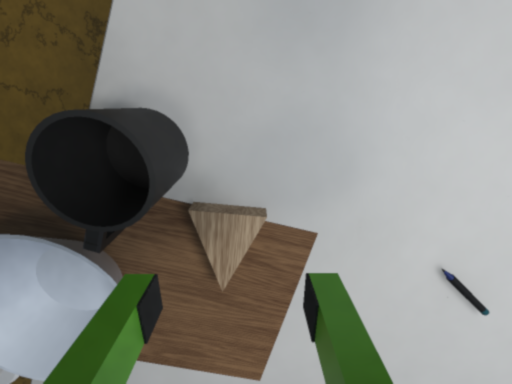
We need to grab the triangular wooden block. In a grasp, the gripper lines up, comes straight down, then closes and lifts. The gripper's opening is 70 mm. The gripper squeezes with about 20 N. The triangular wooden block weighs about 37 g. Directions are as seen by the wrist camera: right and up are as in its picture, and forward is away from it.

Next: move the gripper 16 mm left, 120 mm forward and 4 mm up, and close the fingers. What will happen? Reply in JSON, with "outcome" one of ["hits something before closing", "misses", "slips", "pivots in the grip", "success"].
{"outcome": "success"}
